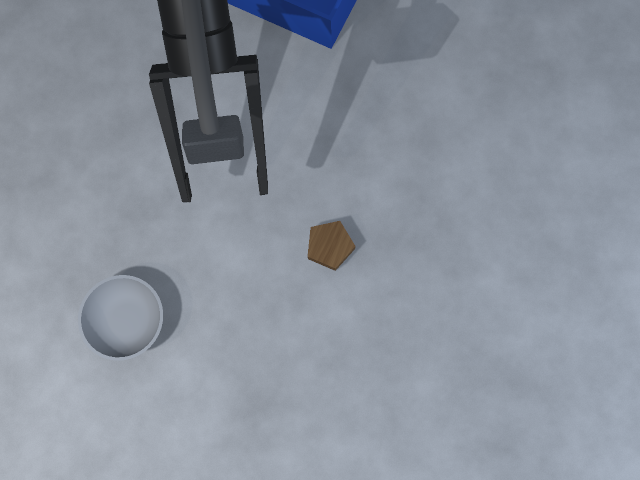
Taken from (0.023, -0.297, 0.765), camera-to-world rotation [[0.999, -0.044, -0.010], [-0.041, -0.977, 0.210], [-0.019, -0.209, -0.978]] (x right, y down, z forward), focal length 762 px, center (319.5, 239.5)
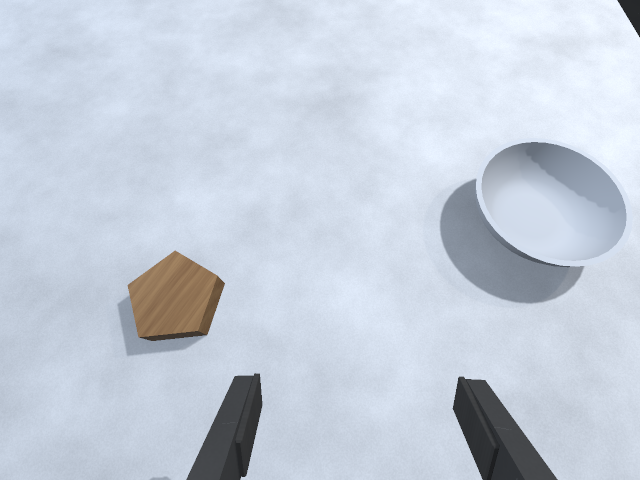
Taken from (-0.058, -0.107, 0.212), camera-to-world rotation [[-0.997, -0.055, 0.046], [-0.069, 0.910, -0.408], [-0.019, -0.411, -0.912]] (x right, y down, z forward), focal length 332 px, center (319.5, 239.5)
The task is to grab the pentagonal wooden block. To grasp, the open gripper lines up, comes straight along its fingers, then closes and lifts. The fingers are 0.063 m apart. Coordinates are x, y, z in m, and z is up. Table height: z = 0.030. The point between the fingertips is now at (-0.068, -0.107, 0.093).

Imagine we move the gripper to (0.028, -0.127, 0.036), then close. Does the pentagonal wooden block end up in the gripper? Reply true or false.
true
